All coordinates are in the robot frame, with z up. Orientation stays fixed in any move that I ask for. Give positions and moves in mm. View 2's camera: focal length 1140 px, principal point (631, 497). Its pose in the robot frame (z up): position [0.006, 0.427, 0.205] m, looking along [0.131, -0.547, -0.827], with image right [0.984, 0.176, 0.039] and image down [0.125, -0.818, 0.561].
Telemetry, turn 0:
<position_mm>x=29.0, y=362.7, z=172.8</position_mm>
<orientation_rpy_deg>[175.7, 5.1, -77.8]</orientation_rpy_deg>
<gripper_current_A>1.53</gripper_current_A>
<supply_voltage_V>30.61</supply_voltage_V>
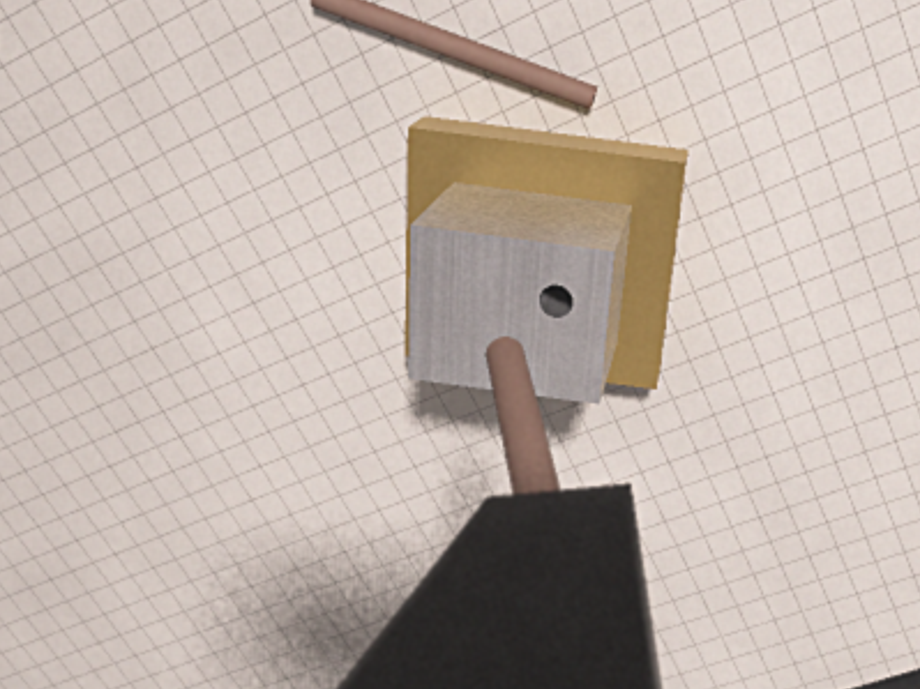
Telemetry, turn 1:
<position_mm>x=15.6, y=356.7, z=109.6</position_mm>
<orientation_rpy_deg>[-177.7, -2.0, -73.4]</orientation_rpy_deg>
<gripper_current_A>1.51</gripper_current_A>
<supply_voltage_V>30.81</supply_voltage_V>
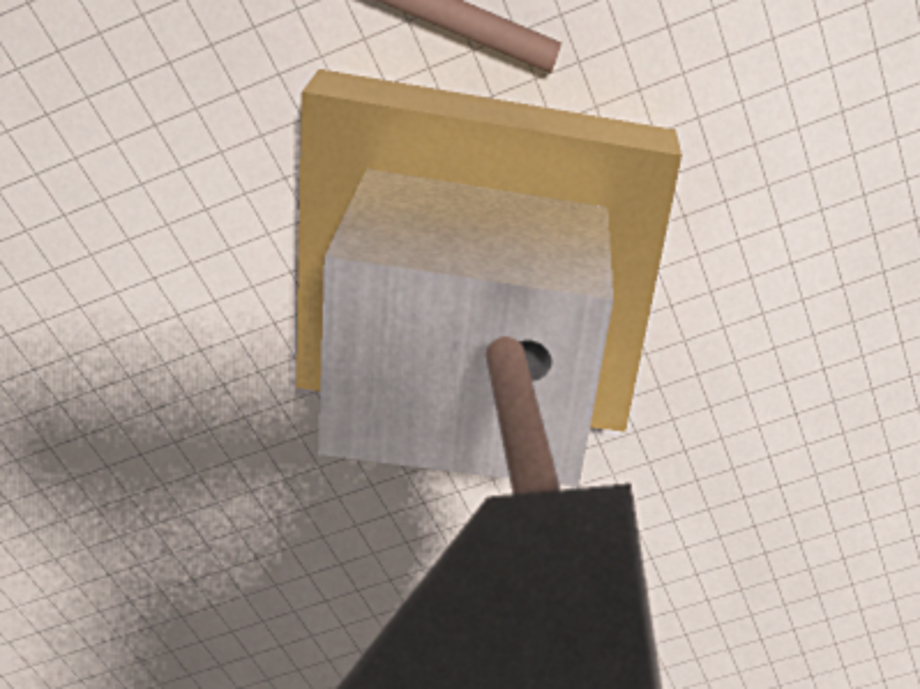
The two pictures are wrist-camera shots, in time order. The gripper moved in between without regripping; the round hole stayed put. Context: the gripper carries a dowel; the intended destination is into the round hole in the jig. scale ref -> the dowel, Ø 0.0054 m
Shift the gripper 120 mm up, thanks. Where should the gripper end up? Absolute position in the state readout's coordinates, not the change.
x=15.6, y=356.7, z=229.6
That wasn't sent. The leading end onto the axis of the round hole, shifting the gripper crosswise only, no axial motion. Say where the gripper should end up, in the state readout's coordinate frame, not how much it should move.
x=19.3, y=351.3, z=109.6
